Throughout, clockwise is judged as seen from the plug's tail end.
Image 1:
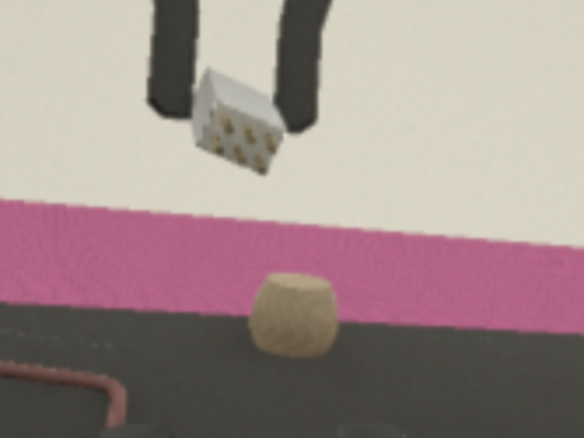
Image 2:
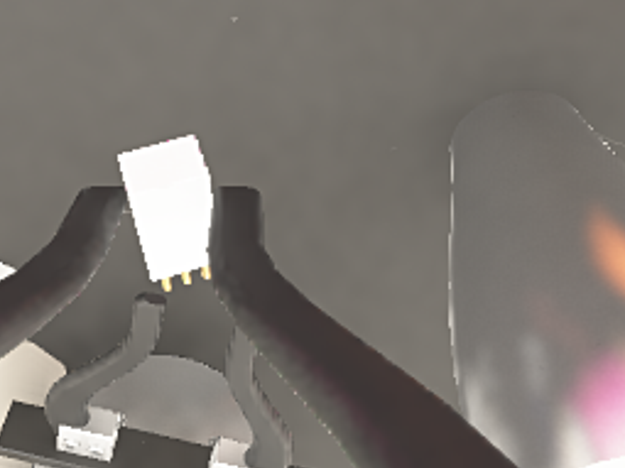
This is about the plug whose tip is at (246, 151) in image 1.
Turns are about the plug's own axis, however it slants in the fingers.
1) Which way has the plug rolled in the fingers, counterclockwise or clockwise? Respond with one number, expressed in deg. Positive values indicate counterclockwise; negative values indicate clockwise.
18
